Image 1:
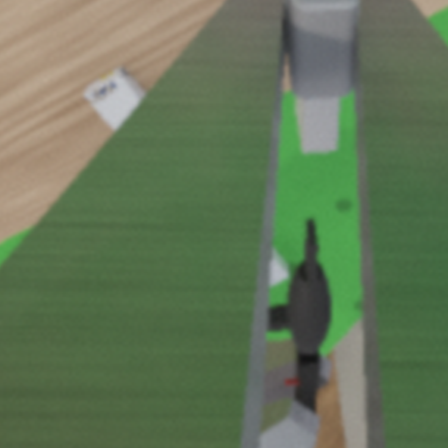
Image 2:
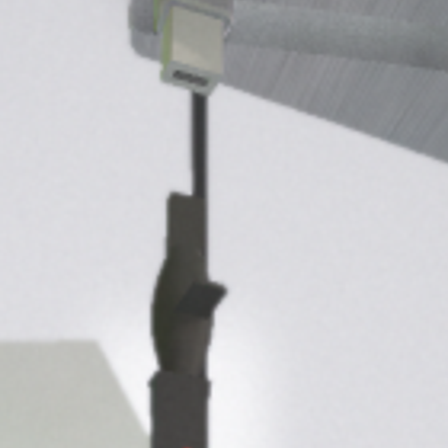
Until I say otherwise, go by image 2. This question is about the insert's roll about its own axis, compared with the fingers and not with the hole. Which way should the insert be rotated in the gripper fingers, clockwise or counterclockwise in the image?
Counterclockwise

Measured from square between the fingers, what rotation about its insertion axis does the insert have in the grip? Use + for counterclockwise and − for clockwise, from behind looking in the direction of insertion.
-19°
